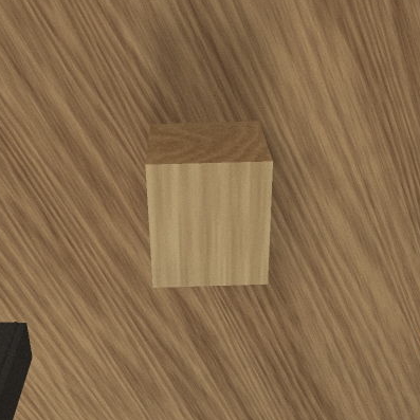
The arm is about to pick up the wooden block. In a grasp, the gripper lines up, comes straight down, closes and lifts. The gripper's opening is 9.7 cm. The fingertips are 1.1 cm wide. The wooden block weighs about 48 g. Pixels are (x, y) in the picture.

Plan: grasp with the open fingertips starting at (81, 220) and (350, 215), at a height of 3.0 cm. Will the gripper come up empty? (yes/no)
no
